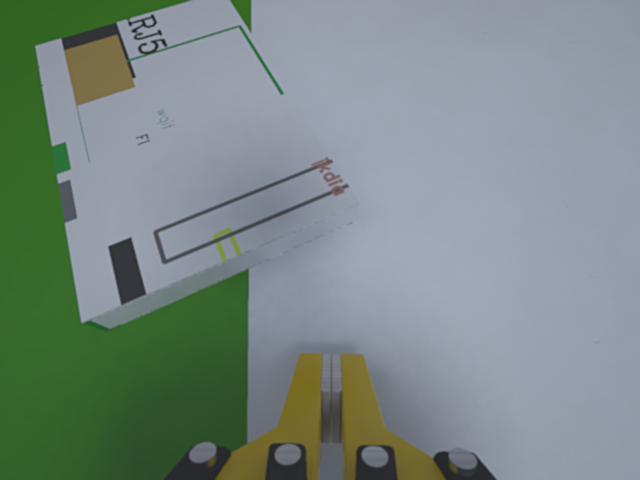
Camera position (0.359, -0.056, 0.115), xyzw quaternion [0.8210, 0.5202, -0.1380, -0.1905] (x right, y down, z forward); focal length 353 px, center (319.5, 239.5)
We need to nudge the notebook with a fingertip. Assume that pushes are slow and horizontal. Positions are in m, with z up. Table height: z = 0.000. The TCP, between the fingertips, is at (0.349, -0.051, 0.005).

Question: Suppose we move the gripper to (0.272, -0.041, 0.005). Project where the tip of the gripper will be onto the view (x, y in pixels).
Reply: (269, 173)

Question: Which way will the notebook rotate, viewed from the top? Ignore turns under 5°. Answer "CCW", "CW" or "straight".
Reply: CCW
